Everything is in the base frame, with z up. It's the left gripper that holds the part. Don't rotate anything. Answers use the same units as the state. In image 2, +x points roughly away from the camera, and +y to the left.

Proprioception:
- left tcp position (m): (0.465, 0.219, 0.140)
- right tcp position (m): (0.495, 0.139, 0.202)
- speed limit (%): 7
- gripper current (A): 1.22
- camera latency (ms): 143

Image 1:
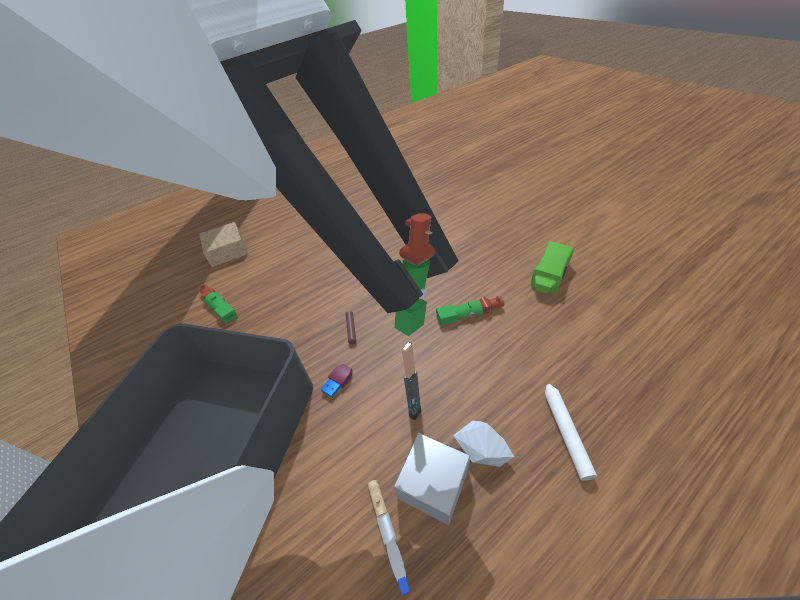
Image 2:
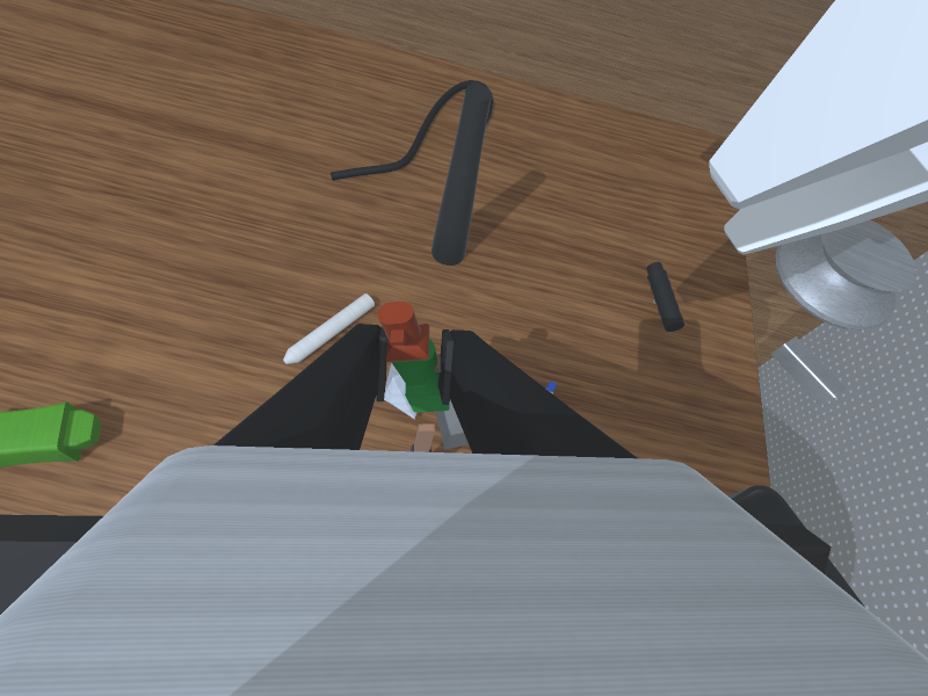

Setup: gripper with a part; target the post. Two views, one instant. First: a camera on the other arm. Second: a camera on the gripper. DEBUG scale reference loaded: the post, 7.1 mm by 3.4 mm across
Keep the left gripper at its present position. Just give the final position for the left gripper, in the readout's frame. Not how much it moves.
(0.465, 0.219, 0.140)

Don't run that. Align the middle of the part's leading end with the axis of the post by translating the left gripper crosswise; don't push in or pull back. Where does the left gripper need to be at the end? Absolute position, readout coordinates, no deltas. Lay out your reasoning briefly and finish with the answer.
Now at (0.465, 0.219, 0.140)
Move by (-0.003, -0.001, 0.000)
x: 0.465 - 0.003 = 0.462
y: 0.219 - 0.001 = 0.218
z: 0.140 + 0.000 = 0.140
=> (0.462, 0.218, 0.140)

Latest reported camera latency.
143 ms
